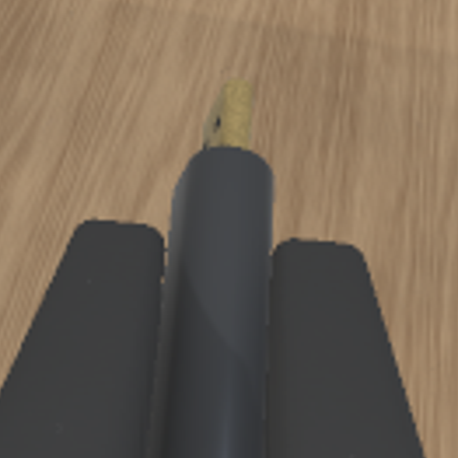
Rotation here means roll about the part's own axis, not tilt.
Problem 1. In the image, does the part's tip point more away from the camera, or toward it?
Away
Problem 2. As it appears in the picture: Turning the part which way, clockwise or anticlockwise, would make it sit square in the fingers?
Anticlockwise
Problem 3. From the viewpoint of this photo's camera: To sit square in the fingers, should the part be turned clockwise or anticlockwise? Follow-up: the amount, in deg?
14.5° anticlockwise
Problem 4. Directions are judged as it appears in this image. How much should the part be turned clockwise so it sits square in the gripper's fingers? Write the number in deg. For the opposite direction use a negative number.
-14.5
